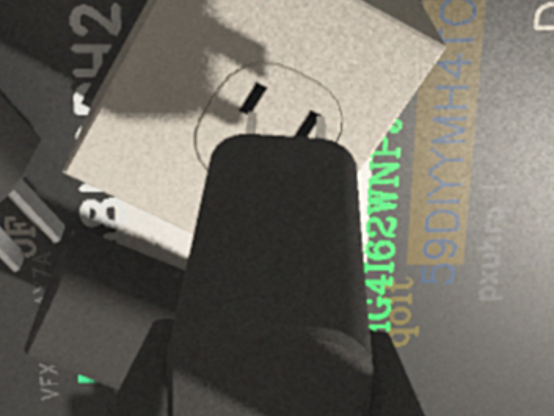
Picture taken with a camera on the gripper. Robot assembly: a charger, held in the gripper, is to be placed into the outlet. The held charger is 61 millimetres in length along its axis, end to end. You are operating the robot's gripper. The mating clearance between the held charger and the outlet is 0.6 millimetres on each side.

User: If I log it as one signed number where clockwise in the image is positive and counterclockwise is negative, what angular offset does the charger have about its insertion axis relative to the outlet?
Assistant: -27.7°
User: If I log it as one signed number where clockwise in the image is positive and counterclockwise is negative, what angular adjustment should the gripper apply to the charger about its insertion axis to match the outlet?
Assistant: 27.7°
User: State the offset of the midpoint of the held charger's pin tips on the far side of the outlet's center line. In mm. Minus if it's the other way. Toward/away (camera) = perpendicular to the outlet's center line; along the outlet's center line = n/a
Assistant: -3.0
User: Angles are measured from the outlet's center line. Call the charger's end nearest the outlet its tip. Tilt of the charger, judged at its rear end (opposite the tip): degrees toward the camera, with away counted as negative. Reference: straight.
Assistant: -3.0°
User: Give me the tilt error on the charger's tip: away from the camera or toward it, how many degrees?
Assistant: Toward the camera, 3.0°
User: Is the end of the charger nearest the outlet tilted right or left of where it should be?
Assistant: right
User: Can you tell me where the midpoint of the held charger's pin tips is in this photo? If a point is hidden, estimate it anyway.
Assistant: (284,151)
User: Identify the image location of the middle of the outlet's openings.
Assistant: (267,132)
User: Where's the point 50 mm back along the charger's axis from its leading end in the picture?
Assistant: (270,356)
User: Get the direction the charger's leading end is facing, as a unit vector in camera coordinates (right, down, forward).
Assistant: [0.08, -0.39, 0.92]
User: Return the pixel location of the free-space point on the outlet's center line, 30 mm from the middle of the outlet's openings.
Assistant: (269,216)
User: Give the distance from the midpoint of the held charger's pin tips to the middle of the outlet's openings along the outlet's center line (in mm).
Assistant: 13.1 mm
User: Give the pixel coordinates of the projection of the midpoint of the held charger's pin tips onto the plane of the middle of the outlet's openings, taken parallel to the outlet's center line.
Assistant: (283,119)
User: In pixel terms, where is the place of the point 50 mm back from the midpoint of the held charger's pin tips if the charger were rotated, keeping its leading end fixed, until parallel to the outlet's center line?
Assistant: (296,341)
